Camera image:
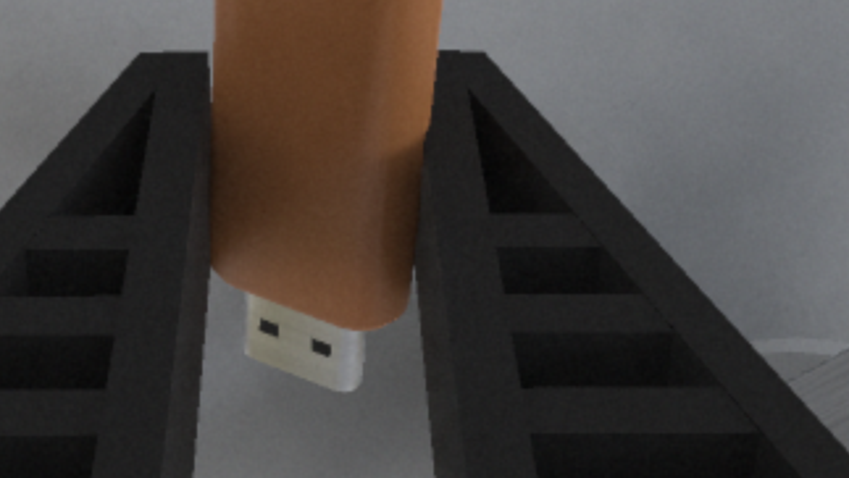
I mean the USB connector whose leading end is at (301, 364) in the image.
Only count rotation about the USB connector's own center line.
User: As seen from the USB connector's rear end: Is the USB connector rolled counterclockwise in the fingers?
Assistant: no
